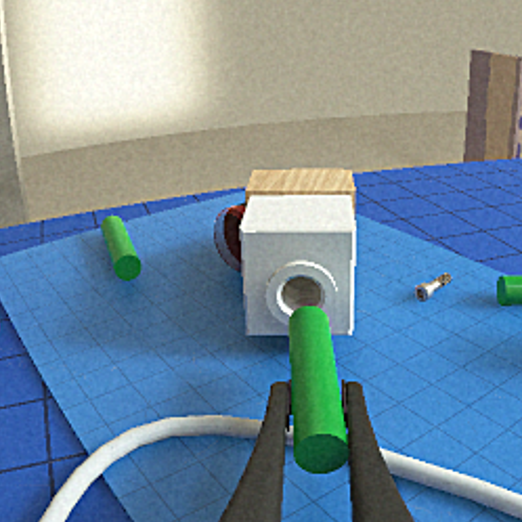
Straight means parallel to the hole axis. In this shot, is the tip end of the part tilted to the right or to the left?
It's tilted to the left.
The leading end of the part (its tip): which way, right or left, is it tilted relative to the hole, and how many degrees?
Left, 3°
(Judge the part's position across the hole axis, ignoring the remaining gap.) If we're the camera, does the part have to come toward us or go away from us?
toward us
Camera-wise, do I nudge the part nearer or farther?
nearer
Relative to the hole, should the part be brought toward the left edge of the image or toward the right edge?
It should be brought toward the left edge.
